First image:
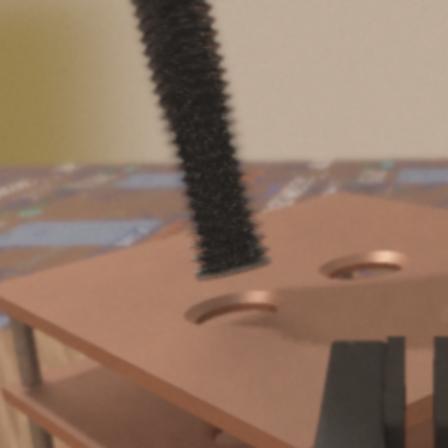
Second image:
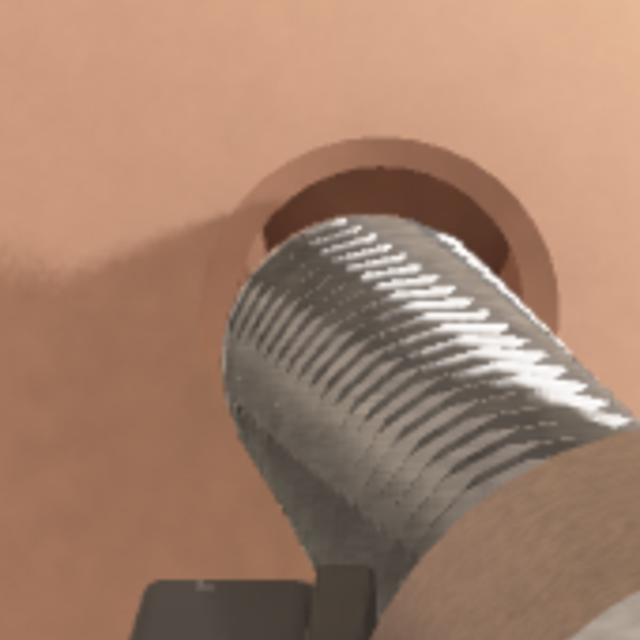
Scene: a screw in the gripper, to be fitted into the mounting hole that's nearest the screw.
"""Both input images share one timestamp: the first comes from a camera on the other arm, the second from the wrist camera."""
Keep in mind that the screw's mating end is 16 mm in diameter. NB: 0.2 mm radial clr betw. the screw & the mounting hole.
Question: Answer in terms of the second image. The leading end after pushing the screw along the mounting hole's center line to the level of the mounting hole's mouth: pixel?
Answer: (364, 319)
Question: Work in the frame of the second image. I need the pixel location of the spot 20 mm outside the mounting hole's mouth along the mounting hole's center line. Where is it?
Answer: (372, 400)
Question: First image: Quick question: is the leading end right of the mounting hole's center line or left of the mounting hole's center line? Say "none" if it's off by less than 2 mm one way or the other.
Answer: none
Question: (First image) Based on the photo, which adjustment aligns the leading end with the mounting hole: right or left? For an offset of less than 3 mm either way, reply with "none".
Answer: none
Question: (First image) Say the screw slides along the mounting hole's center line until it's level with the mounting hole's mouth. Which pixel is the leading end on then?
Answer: (239, 308)
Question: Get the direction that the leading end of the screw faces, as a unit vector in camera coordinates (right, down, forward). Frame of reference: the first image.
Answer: [0.22, 0.97, 0.03]
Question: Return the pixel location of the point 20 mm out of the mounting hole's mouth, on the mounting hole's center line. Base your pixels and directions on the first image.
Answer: (222, 209)
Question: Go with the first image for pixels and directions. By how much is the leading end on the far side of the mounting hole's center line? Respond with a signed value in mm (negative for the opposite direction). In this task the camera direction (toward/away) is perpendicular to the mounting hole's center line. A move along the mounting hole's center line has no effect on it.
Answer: -0.6
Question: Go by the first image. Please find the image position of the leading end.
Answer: (234, 271)
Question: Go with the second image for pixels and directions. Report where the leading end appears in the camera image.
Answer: (361, 350)
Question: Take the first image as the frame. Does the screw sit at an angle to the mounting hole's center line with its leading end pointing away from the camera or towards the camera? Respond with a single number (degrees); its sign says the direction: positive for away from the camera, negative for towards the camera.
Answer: -11
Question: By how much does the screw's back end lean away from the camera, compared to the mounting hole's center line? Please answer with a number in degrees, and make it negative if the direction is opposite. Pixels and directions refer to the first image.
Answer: +11
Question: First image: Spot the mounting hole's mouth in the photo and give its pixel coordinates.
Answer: (235, 307)
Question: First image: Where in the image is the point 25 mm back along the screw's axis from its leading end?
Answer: (205, 147)
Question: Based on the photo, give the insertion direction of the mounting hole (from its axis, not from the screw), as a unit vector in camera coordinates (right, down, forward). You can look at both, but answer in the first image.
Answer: [0.10, 0.98, 0.19]
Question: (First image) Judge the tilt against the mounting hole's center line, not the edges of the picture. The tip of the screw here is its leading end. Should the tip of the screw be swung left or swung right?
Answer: It should be swung left.
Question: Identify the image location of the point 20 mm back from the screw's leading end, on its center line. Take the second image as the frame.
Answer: (435, 446)
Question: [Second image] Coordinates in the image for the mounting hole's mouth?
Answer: (380, 313)
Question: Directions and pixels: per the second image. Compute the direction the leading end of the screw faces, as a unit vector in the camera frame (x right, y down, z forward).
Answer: [-0.29, -0.14, 0.95]
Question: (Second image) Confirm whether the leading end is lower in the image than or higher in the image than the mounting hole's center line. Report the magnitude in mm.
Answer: 0.4 mm lower
